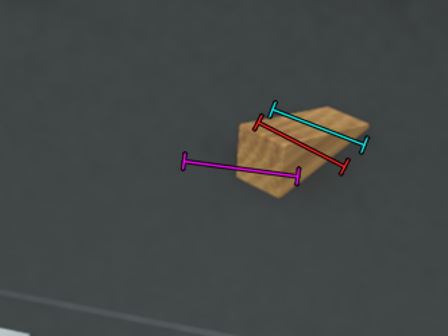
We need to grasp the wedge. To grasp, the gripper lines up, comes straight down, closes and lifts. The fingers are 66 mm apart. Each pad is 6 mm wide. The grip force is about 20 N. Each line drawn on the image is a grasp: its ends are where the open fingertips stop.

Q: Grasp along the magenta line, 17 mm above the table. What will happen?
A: A finger catches its edge, and pushes it aside.
